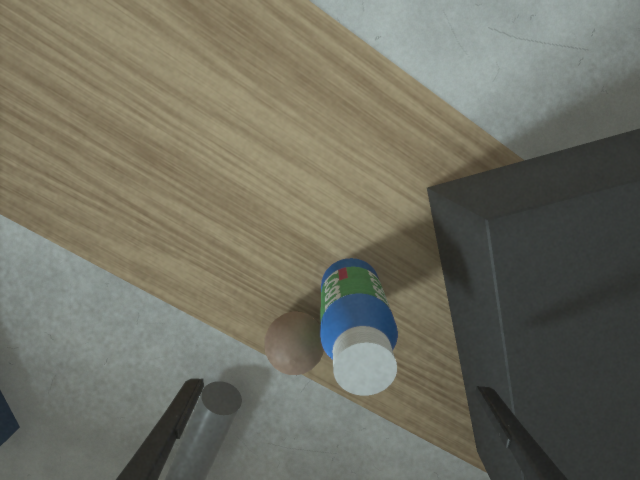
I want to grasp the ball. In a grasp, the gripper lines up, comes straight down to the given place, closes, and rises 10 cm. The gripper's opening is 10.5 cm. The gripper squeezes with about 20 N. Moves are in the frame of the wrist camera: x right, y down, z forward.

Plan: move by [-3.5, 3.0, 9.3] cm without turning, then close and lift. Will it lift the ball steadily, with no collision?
No

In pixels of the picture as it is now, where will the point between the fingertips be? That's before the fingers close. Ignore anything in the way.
[278, 369]

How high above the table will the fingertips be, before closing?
2.4 cm

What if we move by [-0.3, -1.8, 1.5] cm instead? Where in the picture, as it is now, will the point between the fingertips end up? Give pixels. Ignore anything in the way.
[330, 328]

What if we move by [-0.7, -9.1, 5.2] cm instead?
[320, 176]

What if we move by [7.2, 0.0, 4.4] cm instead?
[473, 349]

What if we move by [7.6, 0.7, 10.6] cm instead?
[439, 330]

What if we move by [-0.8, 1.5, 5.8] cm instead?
[319, 367]

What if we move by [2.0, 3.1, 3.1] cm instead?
[377, 423]

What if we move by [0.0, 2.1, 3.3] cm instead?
[335, 398]
